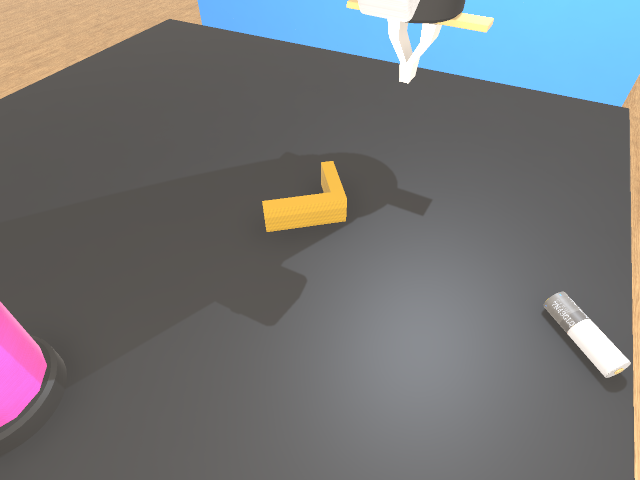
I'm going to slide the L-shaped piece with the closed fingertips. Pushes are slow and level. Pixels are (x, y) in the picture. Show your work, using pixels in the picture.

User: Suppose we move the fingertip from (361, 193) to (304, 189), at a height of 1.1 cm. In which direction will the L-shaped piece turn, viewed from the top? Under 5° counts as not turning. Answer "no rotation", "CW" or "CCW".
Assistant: Center of mass: (315, 201)
Looking along the push, its line passes 2.4 cm right of the center of mass.
Pushing on the right turns it counterclockwise.
Answer: CCW
